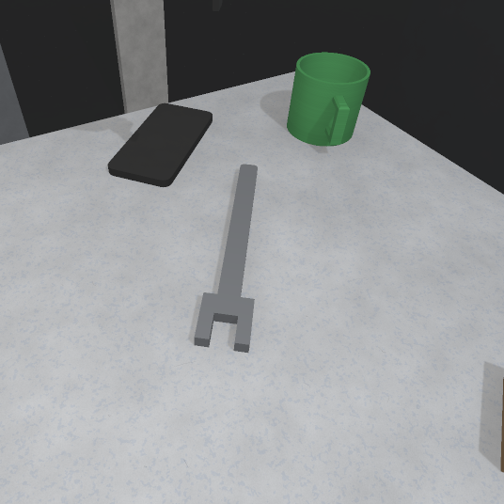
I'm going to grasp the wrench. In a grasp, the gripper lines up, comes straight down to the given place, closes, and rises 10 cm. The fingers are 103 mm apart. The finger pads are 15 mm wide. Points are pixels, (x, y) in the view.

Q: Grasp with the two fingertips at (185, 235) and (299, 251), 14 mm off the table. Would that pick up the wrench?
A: No.
